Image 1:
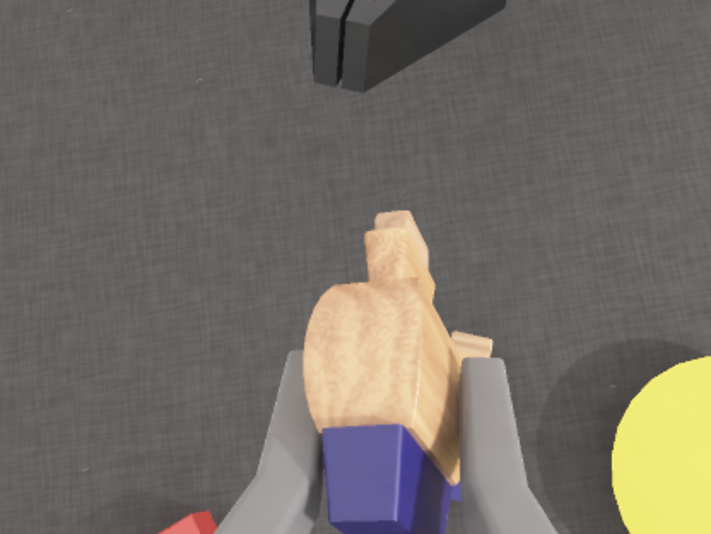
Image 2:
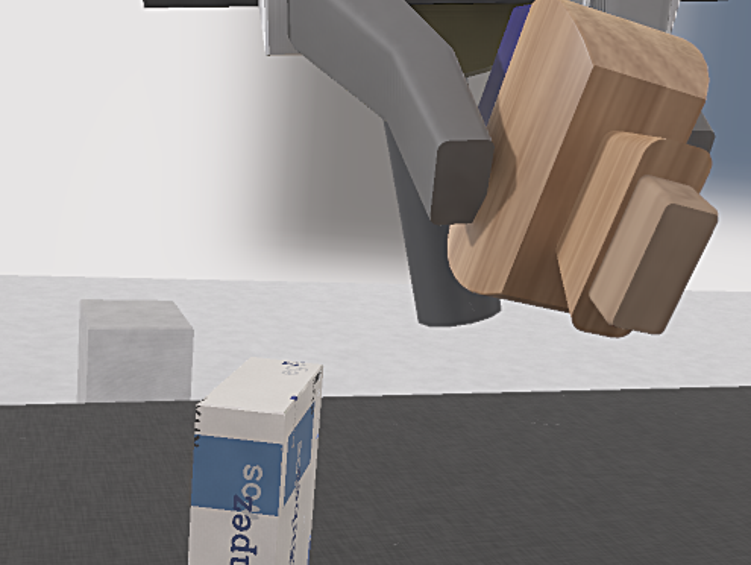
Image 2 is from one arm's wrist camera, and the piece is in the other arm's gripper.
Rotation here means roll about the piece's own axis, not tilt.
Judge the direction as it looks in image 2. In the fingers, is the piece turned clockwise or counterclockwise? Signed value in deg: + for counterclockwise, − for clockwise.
-17
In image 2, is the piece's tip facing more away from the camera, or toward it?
toward
